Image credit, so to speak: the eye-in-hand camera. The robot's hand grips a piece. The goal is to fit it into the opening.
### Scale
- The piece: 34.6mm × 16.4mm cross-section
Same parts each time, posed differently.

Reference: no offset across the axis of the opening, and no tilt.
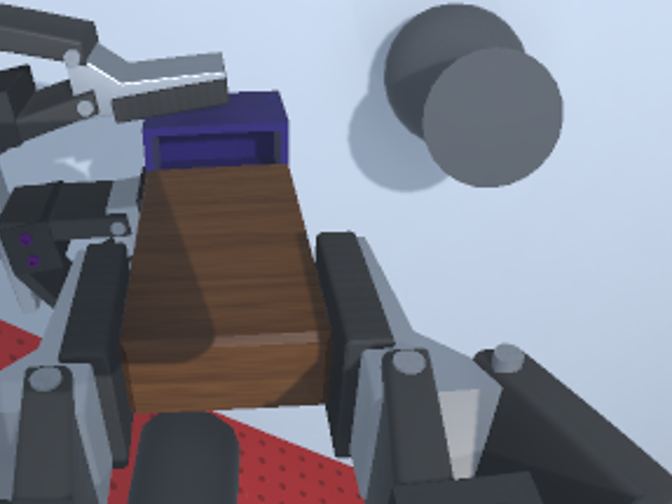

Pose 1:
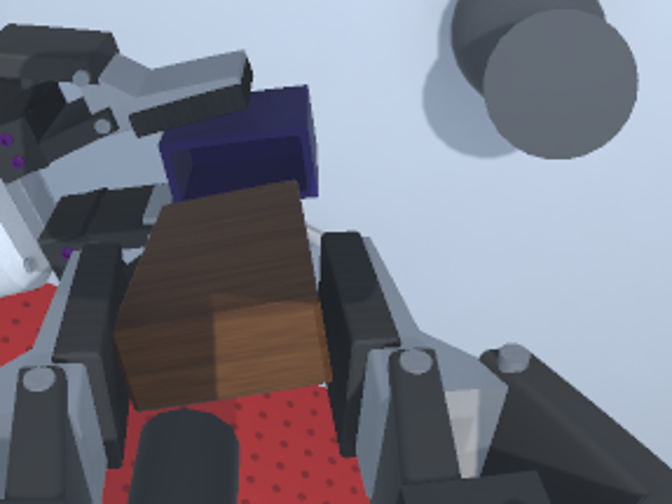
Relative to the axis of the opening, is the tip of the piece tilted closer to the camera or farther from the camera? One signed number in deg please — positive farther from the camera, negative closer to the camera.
14.5

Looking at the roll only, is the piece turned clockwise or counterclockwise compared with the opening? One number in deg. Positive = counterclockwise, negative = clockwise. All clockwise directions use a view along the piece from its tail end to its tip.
2.3

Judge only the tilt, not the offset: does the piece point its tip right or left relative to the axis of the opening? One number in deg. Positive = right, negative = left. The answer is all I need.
-1.3
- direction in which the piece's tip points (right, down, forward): [0.05, -0.45, 0.89]
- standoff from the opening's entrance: 15.2 mm

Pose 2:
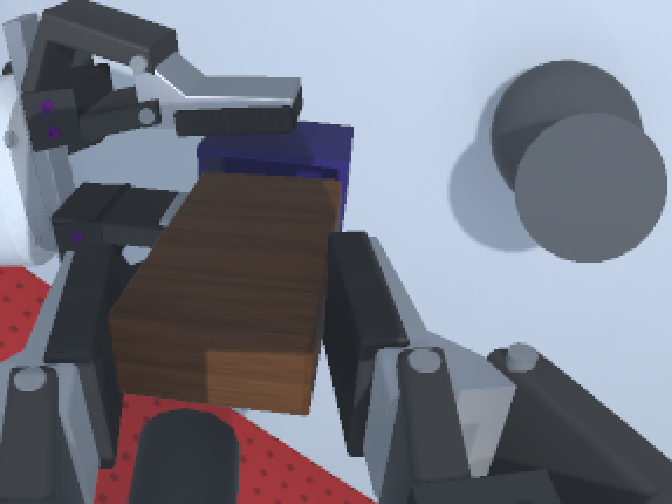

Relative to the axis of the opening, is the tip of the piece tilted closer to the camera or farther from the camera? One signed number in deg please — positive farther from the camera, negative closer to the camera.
1.3

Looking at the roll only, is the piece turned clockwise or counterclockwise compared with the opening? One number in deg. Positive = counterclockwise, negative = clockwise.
2.7

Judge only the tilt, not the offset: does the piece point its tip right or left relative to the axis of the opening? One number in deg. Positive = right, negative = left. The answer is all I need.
0.5
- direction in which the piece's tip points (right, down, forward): [0.22, -0.54, 0.81]
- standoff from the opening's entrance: 11.2 mm
